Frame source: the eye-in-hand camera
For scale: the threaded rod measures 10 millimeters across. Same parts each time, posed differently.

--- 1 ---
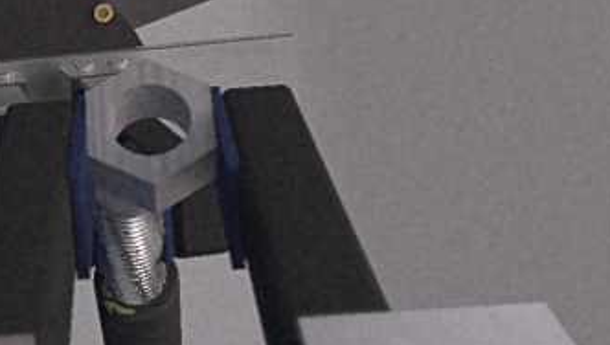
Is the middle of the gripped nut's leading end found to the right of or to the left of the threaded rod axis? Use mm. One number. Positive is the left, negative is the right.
-3.9
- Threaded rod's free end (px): [125, 184]
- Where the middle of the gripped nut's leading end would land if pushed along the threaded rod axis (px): [154, 189]
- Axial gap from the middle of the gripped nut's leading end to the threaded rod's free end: 10.7 mm

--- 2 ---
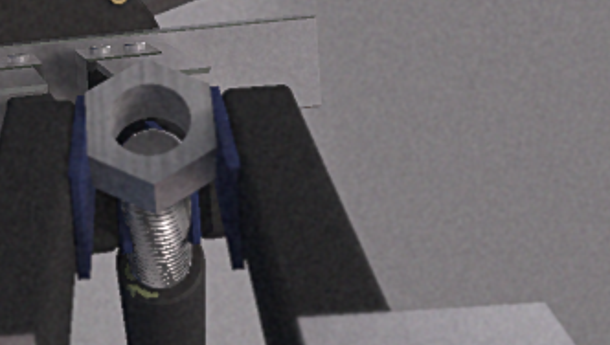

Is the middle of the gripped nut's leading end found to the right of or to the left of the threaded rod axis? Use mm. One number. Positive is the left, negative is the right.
0.0
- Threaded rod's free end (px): [152, 159]
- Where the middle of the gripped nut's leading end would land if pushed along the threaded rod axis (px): [152, 159]
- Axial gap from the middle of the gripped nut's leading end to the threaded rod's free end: 2.1 mm

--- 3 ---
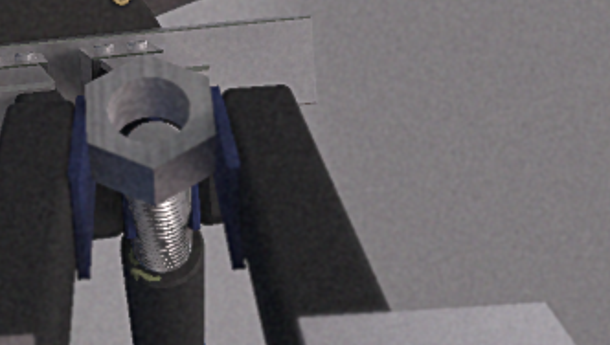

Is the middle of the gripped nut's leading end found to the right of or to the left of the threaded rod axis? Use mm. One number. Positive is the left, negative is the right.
0.5
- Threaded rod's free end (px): [155, 149]
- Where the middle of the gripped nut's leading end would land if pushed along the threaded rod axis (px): [154, 189]
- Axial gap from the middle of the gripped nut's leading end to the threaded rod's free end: 11.7 mm

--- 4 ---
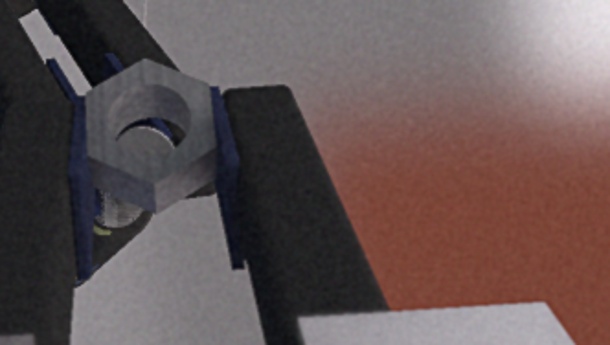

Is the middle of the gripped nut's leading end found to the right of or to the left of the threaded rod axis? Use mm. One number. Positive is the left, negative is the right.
0.0
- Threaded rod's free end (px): [143, 160]
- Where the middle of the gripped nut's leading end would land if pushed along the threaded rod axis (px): [143, 162]

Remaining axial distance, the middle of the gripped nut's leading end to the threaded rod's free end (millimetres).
Can't tell exactly from nearly end-on: about 0 to 14 mm. A look from the side would settle it.

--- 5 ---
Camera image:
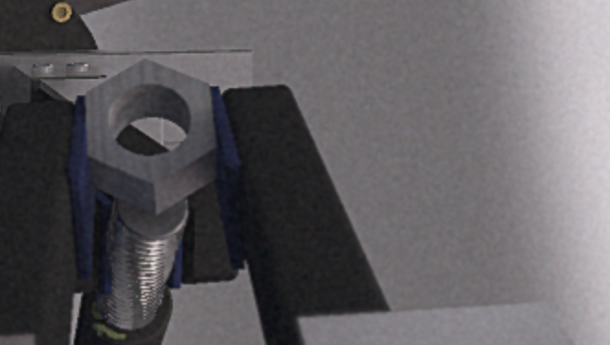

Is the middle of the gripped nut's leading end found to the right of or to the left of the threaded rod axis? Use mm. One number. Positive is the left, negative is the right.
1.6
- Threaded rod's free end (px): [151, 204]
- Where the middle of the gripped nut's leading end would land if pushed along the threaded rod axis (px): [149, 160]
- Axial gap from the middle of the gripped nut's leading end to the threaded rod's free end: 2.4 mm

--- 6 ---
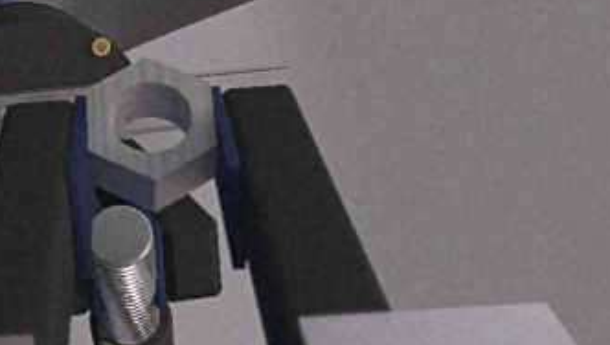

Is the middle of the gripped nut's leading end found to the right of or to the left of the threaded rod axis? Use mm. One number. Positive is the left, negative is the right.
-5.5
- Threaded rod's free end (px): [119, 234]
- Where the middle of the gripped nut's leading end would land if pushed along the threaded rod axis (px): [156, 224]
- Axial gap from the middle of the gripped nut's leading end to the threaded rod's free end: 21.8 mm

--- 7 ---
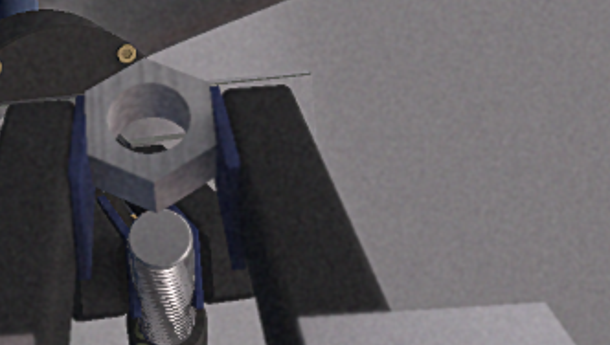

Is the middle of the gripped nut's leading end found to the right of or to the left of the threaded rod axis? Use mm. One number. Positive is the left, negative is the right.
0.0
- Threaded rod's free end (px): [159, 237]
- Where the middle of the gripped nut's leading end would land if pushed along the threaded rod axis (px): [159, 237]
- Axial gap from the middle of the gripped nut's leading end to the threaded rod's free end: 25.9 mm

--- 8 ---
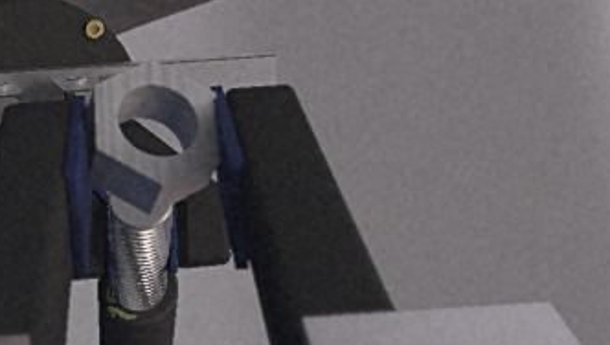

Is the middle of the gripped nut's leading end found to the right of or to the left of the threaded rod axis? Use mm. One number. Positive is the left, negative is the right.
-0.3
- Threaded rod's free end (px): [140, 198]
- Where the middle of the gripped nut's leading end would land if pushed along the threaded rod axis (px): [141, 231]
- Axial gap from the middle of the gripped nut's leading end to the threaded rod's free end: 23.5 mm
